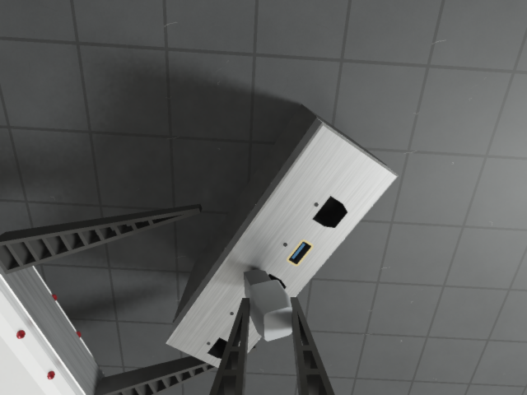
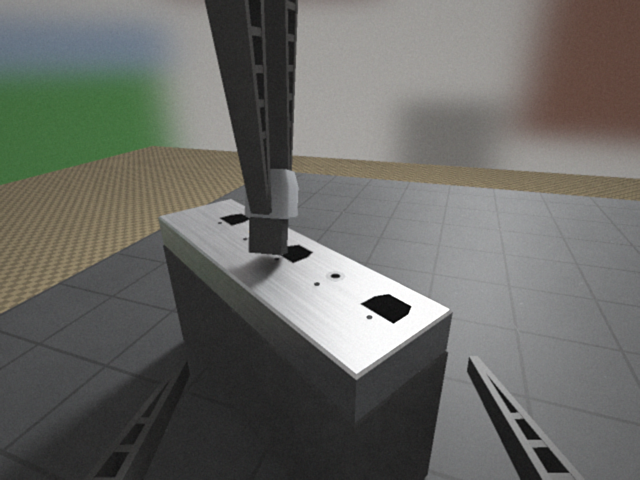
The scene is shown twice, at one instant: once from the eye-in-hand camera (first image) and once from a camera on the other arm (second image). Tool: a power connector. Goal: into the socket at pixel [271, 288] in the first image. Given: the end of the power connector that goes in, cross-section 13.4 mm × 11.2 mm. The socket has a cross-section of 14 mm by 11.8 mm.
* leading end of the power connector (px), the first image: (254, 281)
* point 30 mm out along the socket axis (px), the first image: (272, 333)
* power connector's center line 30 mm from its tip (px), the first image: (276, 321)
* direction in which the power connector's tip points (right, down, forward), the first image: [-0.33, -0.31, 0.89]
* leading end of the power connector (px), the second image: (270, 252)
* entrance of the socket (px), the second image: (294, 252)
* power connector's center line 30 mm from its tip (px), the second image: (272, 175)
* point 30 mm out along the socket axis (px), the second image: (291, 181)
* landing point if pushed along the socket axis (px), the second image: (270, 259)
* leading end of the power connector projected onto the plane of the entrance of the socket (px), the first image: (255, 277)

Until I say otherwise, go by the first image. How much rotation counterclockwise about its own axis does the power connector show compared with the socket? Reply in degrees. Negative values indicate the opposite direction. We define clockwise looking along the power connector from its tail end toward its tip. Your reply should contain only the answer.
34

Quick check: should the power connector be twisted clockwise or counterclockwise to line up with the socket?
clockwise

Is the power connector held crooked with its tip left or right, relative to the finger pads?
left

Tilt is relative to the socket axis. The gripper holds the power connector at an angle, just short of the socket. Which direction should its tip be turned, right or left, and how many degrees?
Right, 19 degrees

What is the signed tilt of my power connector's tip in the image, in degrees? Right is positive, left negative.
-19°

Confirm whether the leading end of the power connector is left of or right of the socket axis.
left

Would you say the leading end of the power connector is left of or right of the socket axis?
left

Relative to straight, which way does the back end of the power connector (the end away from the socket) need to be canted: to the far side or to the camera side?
Far side

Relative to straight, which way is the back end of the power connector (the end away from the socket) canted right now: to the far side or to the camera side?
Camera side

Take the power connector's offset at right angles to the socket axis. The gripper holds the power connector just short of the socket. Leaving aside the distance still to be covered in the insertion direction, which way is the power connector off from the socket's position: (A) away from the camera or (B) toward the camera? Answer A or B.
B

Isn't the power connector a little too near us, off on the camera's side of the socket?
Yes
